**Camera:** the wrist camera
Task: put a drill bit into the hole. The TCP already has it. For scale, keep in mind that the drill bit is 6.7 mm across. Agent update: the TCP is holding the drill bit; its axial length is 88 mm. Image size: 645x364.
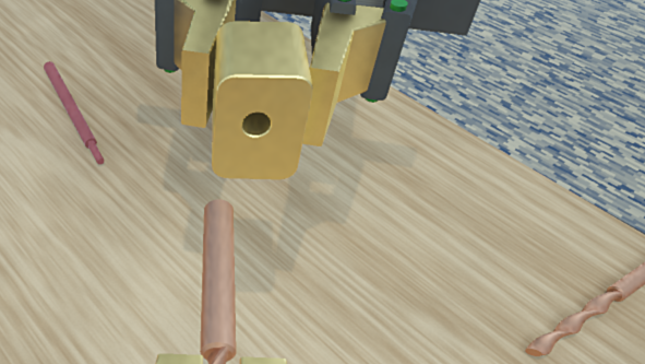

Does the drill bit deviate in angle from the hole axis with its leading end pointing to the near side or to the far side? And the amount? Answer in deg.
Far side, 1.3 degrees
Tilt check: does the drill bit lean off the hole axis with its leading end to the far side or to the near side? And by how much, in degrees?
Far side, 1.3 degrees
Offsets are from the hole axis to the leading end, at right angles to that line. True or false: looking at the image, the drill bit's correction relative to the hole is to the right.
True
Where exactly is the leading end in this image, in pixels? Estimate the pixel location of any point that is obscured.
[218, 208]
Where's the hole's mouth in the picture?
[256, 124]
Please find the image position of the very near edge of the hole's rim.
[256, 112]
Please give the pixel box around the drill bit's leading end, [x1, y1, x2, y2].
[207, 199, 230, 216]
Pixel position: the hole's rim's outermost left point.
[242, 125]
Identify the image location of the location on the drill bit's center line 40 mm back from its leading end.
[218, 357]
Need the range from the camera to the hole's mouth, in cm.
16.1 cm
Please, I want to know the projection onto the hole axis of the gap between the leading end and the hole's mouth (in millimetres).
29.9 mm
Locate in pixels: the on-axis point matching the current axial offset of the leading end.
[262, 206]
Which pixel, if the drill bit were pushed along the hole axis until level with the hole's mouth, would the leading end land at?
[218, 127]
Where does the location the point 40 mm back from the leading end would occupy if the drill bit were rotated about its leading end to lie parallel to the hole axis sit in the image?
[219, 360]
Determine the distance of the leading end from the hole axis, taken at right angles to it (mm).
9.8 mm
